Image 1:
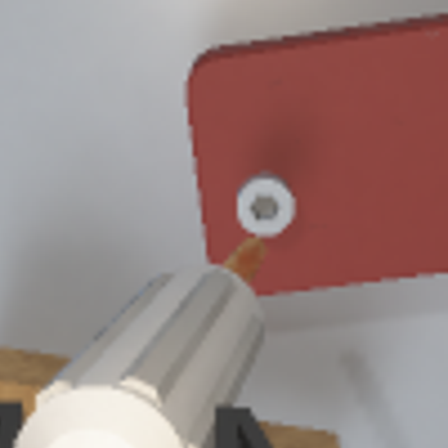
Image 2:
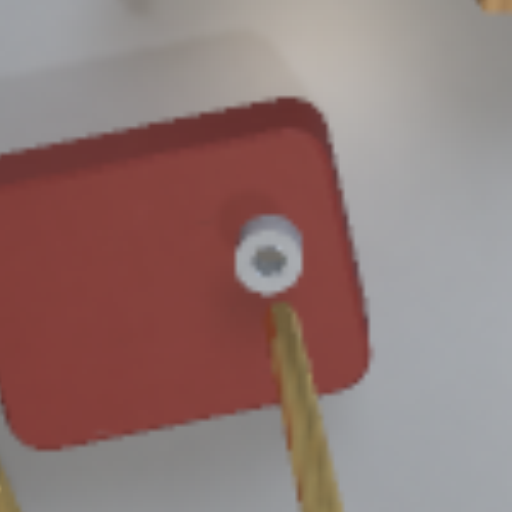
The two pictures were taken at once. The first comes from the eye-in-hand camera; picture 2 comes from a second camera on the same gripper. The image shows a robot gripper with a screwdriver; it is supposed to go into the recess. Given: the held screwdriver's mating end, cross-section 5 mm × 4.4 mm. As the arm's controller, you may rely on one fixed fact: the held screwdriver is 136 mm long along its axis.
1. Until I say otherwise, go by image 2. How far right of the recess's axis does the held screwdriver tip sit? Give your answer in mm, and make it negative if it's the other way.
2
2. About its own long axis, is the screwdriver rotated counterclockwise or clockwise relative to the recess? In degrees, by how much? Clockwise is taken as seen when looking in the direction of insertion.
Can't tell exactly from this view: probably between 45 deg clockwise and 5 deg clockwise. A closer look or another angle would help.
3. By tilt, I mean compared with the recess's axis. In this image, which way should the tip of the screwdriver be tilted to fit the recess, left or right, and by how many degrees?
Right, 7 degrees
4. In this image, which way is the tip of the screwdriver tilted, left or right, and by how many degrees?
Left, 7 degrees
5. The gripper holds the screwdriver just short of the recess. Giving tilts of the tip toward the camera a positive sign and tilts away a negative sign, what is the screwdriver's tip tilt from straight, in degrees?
+3°
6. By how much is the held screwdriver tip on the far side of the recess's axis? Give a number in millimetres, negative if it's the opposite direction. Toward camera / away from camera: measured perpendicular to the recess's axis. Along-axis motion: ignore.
-3
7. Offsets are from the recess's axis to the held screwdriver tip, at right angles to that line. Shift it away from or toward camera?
Away
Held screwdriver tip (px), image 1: [253, 249]
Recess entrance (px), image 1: [265, 207]
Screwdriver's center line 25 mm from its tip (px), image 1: [237, 273]
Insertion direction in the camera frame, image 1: [0.06, -0.32, 0.94]
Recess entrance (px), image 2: [268, 262]
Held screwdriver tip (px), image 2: [279, 315]
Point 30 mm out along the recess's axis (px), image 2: [263, 342]
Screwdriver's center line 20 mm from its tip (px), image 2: [294, 383]
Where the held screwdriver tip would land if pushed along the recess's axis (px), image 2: [282, 247]
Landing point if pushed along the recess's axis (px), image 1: [252, 220]
